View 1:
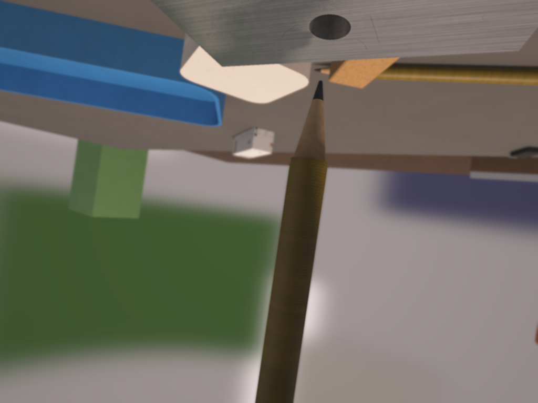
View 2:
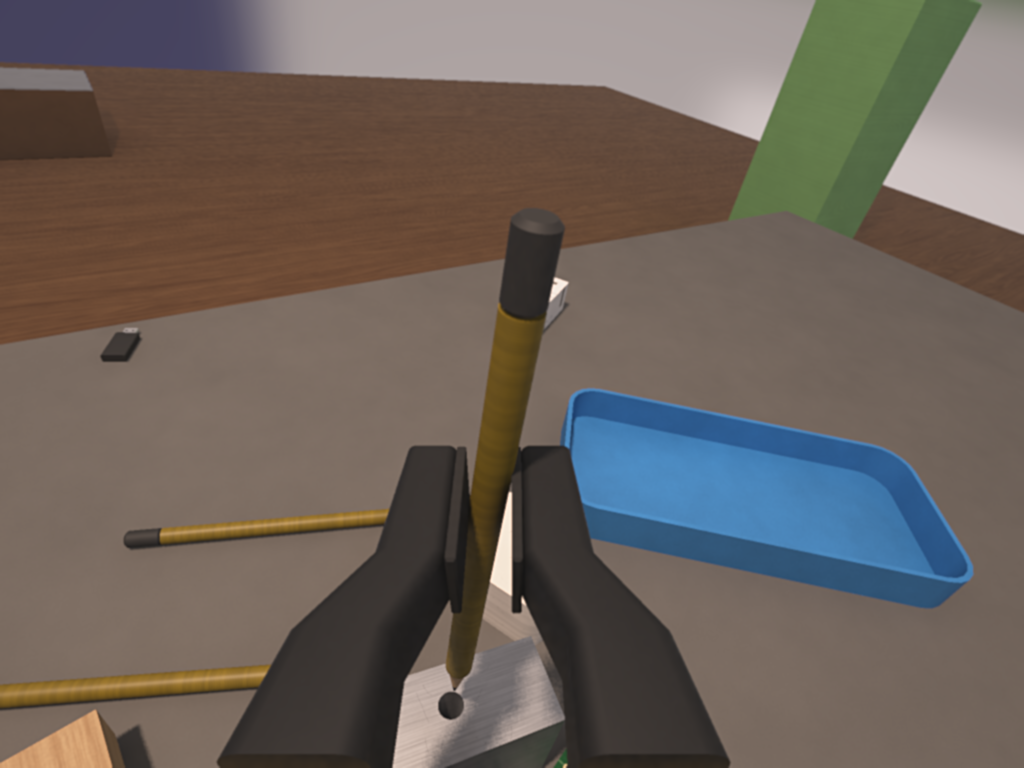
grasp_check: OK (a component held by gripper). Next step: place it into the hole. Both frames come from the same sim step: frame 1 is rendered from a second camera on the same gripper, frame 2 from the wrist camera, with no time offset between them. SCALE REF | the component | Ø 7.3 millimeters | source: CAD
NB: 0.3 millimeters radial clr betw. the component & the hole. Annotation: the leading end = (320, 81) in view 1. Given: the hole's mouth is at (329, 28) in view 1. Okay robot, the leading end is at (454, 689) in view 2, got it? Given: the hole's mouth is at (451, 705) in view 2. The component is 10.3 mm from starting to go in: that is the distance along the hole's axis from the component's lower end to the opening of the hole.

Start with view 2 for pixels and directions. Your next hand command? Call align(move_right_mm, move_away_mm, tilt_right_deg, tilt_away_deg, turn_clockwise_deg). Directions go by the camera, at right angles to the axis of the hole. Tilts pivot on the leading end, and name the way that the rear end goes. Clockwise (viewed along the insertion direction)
align(-0.2, -0.1, 0, 0, 0)
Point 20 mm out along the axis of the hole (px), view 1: (314, 131)
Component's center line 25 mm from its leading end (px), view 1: (302, 210)
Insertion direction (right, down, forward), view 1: [0.14, -0.99, 0.00]
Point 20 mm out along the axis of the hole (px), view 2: (456, 674)
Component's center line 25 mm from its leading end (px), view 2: (462, 647)
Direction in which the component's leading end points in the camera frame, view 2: [-0.14, 0.78, 0.61]
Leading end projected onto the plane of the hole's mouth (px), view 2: (451, 704)
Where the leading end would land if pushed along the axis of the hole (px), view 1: (328, 28)
